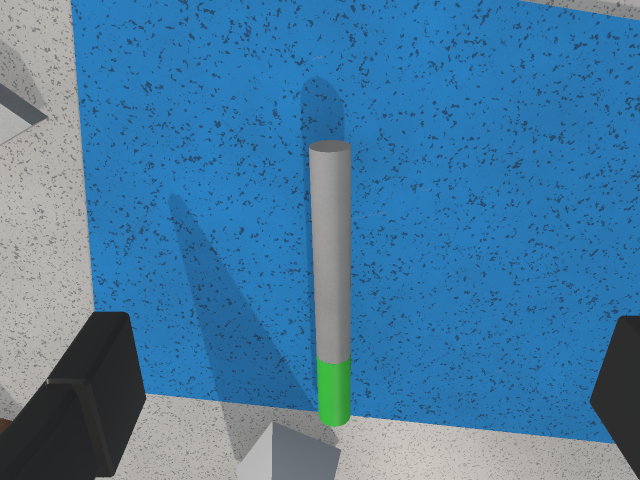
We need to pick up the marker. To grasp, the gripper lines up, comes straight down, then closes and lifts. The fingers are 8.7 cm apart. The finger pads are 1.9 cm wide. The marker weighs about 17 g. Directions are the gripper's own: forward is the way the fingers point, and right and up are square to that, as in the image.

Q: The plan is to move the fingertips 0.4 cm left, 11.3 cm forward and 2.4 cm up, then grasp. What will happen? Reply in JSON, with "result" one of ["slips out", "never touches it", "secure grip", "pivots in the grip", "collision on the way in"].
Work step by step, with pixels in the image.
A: Open fingertips: (216, 102) and (452, 104)
Their height above the table: 0.6 cm
Way in: clear.
Between the pads: nothing. They close 0.6 cm to the side of it.
Answer: {"result": "never touches it"}

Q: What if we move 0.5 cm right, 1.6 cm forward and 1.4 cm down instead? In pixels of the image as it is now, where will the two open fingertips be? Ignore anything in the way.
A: (194, 359) and (573, 361)

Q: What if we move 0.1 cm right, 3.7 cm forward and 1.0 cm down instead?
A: (194, 292) and (525, 295)

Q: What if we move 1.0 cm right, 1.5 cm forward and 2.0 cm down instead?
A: (215, 382) and (586, 384)

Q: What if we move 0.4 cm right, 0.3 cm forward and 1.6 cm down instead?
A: (176, 407) and (594, 410)

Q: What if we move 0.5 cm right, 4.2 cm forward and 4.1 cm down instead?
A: (223, 369) and (511, 371)

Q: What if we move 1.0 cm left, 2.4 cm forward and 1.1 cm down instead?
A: (137, 323) and (497, 326)

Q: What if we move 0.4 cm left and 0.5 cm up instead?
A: (114, 335) and (589, 338)
